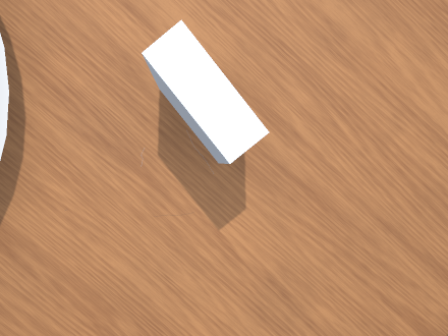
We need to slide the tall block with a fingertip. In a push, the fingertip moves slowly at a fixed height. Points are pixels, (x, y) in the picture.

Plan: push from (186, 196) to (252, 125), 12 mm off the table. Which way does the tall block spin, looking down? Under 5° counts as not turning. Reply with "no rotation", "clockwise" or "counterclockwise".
counterclockwise
